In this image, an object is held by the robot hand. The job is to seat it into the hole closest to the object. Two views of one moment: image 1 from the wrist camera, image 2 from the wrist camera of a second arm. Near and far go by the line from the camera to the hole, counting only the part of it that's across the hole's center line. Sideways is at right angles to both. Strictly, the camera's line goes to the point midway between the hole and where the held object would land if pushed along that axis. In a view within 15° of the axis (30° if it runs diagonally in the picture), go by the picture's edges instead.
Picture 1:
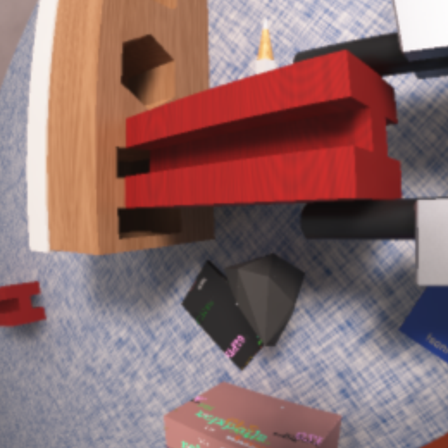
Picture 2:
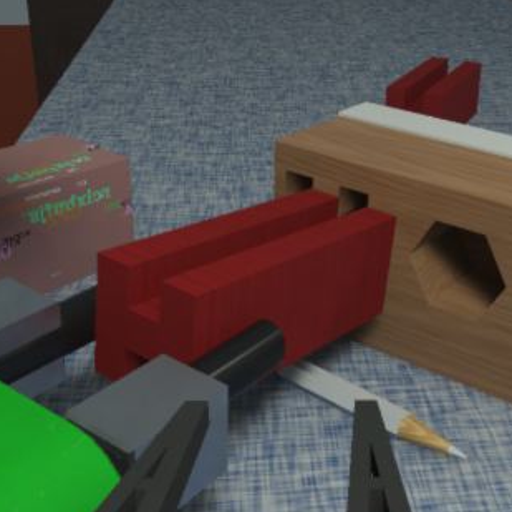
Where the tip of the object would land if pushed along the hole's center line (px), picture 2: [350, 247]
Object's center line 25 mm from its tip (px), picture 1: [196, 159]
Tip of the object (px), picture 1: [160, 165]
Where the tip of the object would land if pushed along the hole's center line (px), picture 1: [157, 165]
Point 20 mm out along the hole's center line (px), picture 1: [182, 190]

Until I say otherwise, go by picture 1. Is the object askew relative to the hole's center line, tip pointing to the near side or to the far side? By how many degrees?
6° to the far side

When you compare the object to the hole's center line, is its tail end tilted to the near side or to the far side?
Near side
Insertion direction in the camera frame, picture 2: [0.54, -0.31, 0.78]
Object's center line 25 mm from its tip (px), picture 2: [308, 266]
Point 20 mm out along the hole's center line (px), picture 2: [293, 245]
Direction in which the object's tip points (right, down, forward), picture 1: [-0.75, 0.02, 0.66]

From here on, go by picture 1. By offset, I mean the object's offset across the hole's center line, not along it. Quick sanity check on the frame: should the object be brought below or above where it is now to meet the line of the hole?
Below
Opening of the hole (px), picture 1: [150, 192]

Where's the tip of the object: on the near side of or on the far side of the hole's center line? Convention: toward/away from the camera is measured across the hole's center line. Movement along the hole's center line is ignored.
Far side

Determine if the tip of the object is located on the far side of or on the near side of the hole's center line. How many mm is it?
6 mm to the far side
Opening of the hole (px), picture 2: [324, 228]
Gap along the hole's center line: 2 mm
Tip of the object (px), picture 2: [347, 249]

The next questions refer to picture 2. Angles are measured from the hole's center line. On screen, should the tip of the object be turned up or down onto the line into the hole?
up

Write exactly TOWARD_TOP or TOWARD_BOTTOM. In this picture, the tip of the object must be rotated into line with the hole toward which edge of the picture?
TOWARD_TOP
